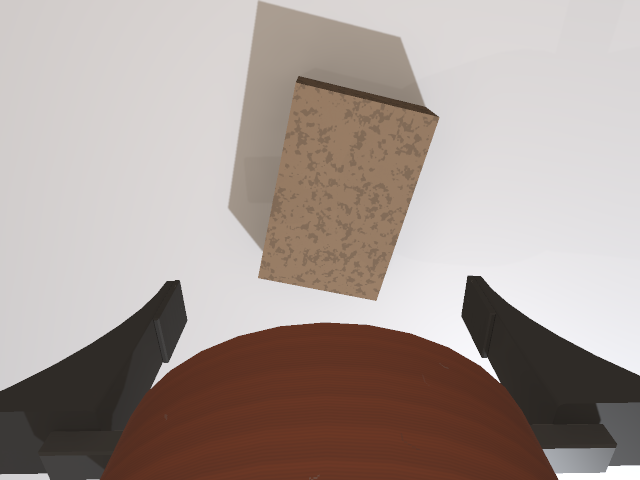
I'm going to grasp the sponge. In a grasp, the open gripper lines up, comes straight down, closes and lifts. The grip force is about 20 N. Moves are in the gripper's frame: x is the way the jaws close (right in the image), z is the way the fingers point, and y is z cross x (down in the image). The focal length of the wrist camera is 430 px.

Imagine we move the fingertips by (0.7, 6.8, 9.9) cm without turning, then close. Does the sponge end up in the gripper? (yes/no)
no

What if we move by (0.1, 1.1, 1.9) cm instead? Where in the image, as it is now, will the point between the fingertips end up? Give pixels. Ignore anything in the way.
(326, 292)

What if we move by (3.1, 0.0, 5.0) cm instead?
(392, 233)

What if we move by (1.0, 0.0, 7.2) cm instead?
(342, 215)

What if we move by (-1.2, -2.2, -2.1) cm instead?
(277, 274)

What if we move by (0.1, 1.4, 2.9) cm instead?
(325, 287)

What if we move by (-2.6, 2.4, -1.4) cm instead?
(248, 383)

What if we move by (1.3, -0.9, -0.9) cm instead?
(363, 290)

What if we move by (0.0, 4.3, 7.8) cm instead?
(323, 284)
